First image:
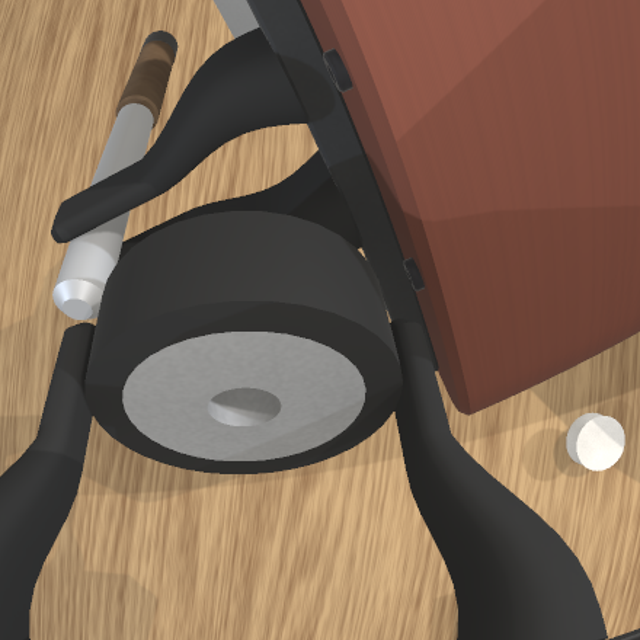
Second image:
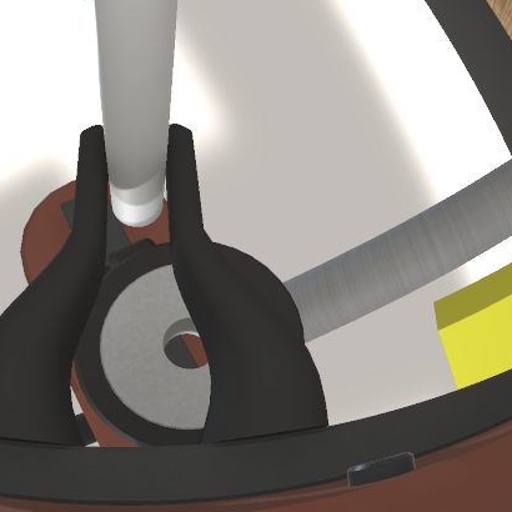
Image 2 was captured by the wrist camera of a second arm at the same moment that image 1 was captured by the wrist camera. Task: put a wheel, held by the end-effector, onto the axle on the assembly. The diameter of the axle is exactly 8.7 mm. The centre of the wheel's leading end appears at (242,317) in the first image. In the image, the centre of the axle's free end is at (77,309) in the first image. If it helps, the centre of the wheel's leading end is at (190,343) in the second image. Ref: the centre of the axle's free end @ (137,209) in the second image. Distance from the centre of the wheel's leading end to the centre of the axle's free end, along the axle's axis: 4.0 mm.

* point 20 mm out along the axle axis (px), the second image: (138,250)
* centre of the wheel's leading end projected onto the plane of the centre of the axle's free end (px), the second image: (192,338)
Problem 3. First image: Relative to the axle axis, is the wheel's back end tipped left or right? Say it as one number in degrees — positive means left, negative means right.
-1
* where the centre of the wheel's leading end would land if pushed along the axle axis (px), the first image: (241,297)
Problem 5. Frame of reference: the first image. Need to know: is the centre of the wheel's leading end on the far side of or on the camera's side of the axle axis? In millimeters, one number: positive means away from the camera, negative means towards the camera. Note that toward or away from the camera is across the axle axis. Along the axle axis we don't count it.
-8
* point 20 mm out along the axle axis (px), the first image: (47,422)
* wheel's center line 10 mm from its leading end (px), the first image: (243,378)
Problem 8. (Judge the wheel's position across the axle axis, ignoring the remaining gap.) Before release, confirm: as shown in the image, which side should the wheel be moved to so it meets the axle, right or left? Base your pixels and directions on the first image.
Left
